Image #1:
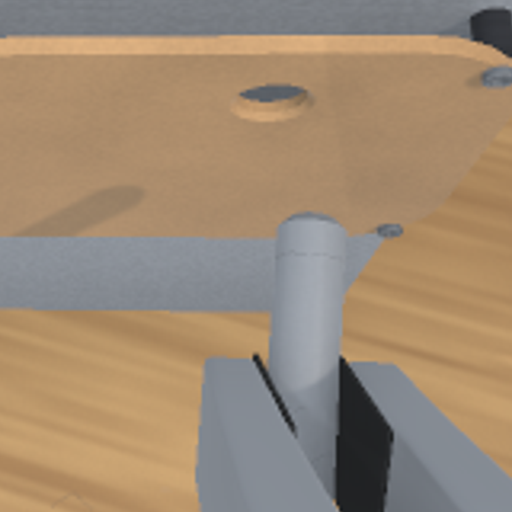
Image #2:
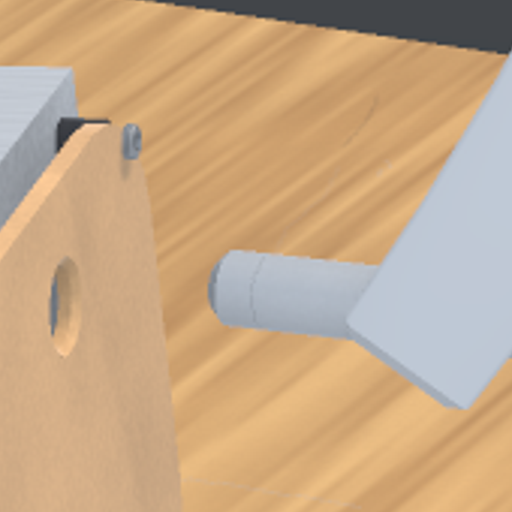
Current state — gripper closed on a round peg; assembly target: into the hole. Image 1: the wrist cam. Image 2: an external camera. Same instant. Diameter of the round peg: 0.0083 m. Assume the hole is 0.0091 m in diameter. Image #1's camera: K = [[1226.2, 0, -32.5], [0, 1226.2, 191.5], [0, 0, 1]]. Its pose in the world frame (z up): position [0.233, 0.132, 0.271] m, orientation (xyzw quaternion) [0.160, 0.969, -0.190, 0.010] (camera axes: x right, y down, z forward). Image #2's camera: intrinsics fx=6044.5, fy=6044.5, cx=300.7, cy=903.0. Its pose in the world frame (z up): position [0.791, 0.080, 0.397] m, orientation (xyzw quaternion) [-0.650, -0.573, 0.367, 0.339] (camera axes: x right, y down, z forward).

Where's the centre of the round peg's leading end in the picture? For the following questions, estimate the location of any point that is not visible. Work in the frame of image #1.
[312, 219]

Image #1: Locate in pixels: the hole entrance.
[272, 103]

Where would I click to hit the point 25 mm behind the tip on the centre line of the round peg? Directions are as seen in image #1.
[300, 421]

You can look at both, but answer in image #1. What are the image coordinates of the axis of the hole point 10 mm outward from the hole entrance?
[276, 175]

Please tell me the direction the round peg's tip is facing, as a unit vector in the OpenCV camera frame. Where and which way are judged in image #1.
[0.15, -0.93, 0.33]

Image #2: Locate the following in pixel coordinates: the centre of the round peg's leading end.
[217, 286]

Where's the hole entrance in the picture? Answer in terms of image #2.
[65, 306]

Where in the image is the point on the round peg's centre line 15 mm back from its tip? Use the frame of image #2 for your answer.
[345, 300]

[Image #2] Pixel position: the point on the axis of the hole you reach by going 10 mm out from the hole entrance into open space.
[153, 309]

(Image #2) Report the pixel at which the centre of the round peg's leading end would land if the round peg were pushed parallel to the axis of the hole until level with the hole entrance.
[74, 281]

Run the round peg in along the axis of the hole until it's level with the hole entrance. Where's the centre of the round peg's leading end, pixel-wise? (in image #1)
[303, 99]

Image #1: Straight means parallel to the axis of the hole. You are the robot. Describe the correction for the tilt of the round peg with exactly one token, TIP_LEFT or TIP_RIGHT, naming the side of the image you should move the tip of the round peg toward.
TIP_LEFT

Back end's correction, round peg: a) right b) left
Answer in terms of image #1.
a

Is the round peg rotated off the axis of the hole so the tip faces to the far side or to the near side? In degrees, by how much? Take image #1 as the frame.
0°

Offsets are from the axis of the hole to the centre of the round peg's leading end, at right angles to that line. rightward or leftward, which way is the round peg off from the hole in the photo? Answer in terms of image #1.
rightward

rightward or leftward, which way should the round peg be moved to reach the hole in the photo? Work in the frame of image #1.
leftward

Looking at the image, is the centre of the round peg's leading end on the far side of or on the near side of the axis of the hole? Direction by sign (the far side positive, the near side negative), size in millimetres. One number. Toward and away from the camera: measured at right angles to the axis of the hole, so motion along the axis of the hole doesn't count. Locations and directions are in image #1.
-0.5
